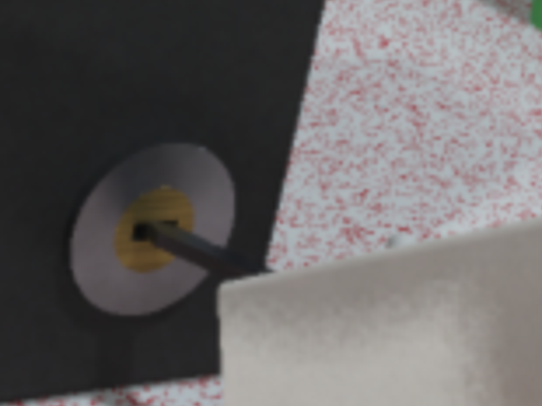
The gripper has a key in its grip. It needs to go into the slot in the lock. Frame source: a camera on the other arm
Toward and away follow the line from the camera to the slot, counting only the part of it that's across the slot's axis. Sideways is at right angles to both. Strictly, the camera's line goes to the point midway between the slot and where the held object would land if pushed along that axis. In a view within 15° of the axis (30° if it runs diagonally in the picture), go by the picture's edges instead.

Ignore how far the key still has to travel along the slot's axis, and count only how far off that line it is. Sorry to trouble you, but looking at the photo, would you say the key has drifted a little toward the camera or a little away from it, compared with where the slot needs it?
toward

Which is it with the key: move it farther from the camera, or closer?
Move it farther from the camera, 1.5 mm.

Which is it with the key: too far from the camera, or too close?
Too close to the camera, 1.5 mm.

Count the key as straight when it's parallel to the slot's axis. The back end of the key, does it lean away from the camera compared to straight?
Yes

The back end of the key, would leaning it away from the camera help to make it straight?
No

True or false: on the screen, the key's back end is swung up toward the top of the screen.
True

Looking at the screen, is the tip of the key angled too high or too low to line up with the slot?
Too low

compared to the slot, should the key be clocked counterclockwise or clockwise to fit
counterclockwise

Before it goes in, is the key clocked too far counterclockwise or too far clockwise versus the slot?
clockwise
